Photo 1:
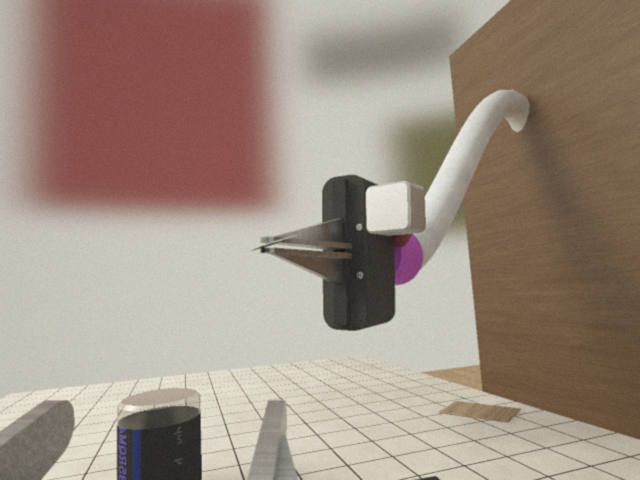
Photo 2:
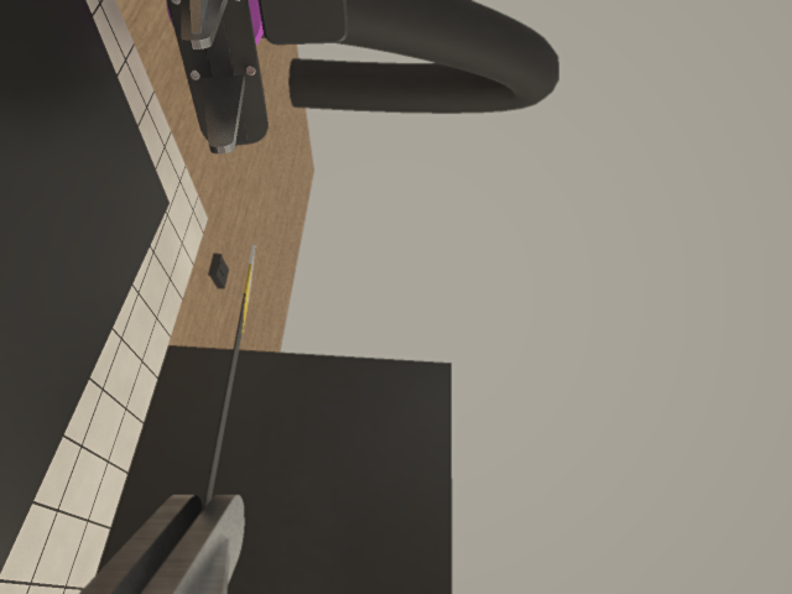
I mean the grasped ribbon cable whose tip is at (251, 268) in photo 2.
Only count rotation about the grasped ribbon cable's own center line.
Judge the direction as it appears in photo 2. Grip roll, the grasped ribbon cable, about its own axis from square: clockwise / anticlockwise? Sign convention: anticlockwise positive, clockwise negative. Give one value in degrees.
-16
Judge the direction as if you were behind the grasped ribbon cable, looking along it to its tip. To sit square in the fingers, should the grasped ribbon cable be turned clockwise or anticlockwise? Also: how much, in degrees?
16 deg anticlockwise
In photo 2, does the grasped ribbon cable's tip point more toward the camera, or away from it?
away
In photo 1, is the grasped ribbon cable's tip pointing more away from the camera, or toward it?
toward
